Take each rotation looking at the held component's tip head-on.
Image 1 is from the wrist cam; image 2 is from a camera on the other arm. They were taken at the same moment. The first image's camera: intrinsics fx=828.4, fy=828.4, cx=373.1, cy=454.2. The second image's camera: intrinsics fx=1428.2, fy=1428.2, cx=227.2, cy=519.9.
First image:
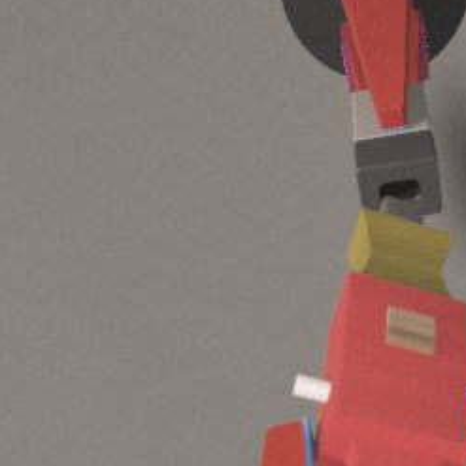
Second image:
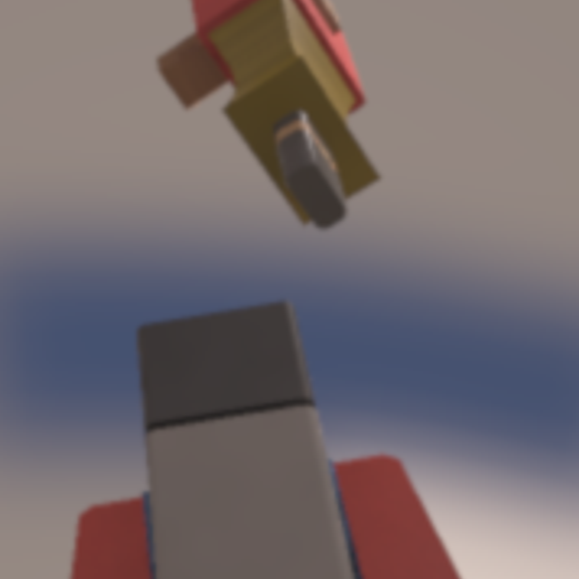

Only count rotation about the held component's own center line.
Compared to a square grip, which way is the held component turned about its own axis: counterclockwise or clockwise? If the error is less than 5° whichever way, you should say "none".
Counterclockwise
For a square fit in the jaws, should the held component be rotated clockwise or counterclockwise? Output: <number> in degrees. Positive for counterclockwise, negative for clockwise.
-25
